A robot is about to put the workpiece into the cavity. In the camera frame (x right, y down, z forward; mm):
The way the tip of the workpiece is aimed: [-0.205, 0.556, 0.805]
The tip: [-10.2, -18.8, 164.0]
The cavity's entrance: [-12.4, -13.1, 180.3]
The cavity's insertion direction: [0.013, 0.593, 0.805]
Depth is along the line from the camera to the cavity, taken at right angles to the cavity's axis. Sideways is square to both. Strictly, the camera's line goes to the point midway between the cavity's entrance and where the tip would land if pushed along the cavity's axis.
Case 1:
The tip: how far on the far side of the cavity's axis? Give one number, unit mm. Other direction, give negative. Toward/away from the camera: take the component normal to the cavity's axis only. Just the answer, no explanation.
-5.4
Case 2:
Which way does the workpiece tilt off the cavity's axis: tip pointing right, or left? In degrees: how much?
Left, 12 degrees
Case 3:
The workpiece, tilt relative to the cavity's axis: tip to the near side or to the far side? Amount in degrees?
Far side, 3 degrees
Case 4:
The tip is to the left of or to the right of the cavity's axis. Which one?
Right
